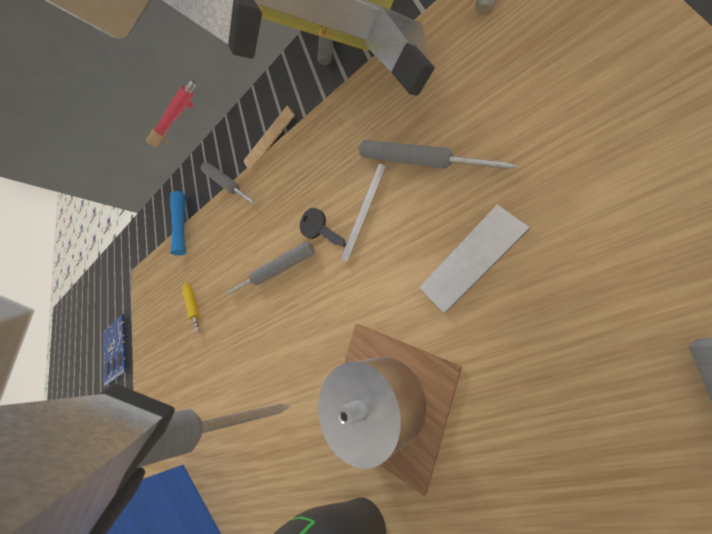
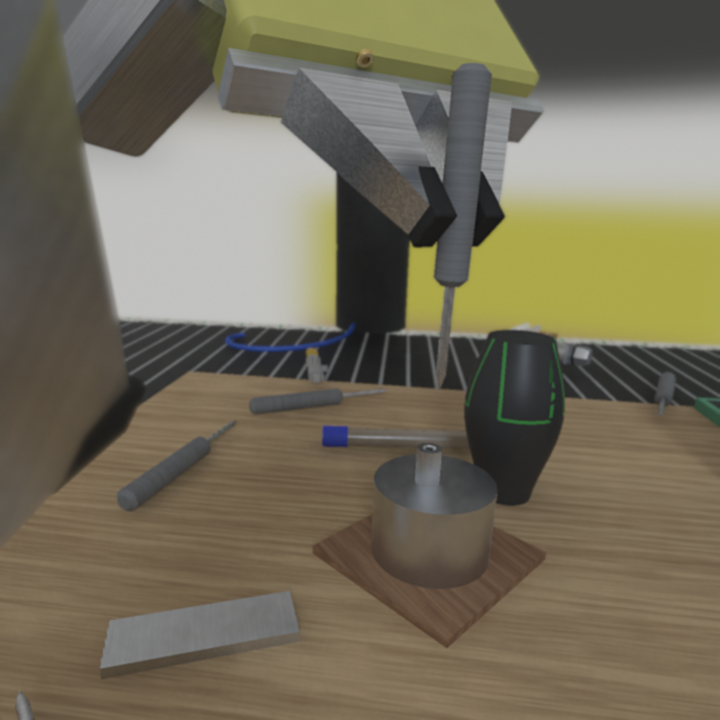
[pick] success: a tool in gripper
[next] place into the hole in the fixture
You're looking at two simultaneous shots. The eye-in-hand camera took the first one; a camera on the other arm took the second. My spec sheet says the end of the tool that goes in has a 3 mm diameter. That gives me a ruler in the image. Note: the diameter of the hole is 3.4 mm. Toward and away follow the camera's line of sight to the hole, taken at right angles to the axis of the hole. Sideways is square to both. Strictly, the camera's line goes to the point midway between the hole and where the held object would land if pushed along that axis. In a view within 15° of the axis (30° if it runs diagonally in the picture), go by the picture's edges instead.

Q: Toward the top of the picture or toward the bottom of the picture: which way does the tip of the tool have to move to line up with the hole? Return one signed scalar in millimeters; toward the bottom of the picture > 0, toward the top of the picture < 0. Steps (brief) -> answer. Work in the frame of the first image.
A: Tip at [290, 406], hole at [343, 417]
Gap along the axis ≈ 24.4 mm
Pushed straight in, it lands at [334, 393]
Its miss has a component of 25.5 px toward the top of the picture
Scale that way ≈ 2.74 px/mm
Offset = 25.5 / 2.74 = 9.3 mm
=> 9.3

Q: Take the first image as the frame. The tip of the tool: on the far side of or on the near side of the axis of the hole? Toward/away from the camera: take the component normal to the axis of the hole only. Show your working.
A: The first image: tip at [290, 406], hole at [343, 417]
The second image: tip at [439, 388], hole at [429, 447]
Let g be the gap along the axis, d the offset away from the first image's camera, and s the offset downward in the first image
s ≈ -9.3 mm
In the first image it looks 15.6 mm out along the axis: 0.62 g + 0.78 d + 0.04 s = 15.6
In the second image it looks 18.2 mm out along the axis: 0.91 g + 0.03 d + 0.42 s = 18.2
Solving: g = 24.3 mm, d = 1.2 mm
=> far side

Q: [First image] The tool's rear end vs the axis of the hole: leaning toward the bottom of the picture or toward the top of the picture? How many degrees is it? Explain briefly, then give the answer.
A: Tip at [290, 406]
30 mm back along its center line: [203, 426]
If it were straight, that would be at [205, 430]
The difference has a component of 3.9 px toward the top of the picture
At about 4.17 px/mm, that's 3.9 / 4.17 = 0.9 mm
Its rear end leans asin(0.9 / 30) = 2° that way, so its tip points toward the bottom of the picture
=> up, 2 deg

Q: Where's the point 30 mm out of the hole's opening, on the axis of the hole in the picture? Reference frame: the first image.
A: [286, 440]

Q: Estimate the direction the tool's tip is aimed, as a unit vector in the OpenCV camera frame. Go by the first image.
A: [0.57, 0.18, 0.80]

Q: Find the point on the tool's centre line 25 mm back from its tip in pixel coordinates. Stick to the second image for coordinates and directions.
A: [447, 308]

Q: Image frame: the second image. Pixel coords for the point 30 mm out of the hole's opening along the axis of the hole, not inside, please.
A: [435, 362]

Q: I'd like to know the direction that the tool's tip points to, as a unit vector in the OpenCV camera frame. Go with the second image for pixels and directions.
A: [-0.05, 0.95, 0.31]

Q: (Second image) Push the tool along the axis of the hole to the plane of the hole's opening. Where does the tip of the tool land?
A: [433, 460]

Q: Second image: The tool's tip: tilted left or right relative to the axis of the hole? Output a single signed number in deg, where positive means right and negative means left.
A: -1
